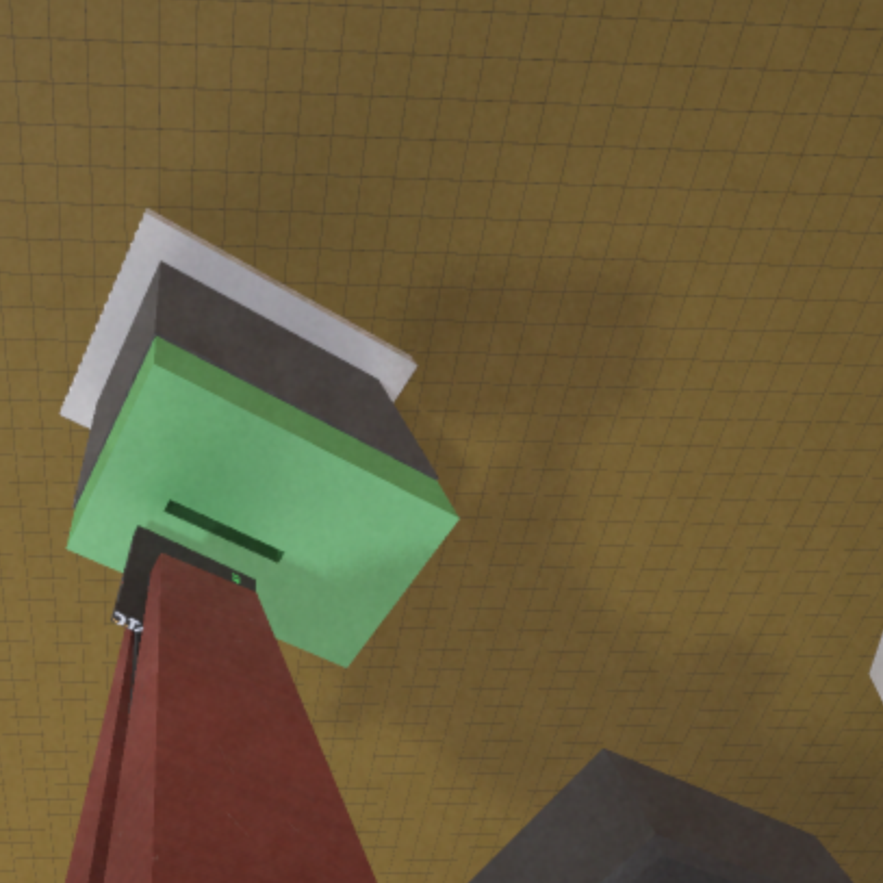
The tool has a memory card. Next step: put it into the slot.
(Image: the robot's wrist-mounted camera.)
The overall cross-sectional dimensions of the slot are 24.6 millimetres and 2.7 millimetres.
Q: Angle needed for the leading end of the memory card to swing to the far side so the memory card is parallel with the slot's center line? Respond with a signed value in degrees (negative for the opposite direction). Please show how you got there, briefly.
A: Leading end at (195, 556)
10 mm back along its center line: (192, 581)
If it were straight, that would be at (196, 584)
The difference has a component of 3.0 px to the near side
At about 4.98 px/mm, that's 3.0 / 4.98 = 0.6 mm
Its rear end leans asin(0.6 / 10) = 3° that way, so its leading end points to the far side
=> -3
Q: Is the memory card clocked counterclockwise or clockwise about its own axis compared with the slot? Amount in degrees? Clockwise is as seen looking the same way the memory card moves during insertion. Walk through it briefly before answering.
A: Across its leading end, its midline runs from (135, 528) to (253, 583)
Matched to the slot, that would run from (136, 527) to (252, 584)
So it's rolled about 1° counterclockwise
=> Counterclockwise, 1°
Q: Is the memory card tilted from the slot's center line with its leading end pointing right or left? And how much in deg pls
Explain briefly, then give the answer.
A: Leading end at (195, 556)
10 mm back along its center line: (192, 581)
If it were straight, that would be at (196, 584)
The difference has a component of 3.4 px left
At about 5.75 px/mm, that's 3.4 / 5.75 = 0.6 mm
Its rear end leans asin(0.6 / 10) = 3° that way, so its leading end points right
=> Right, 3°
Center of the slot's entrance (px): (225, 532)
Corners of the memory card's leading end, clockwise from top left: (138, 524), (255, 578), (250, 587), (133, 533)
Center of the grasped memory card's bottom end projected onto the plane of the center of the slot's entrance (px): (194, 540)
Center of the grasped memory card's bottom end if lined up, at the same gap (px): (226, 547)
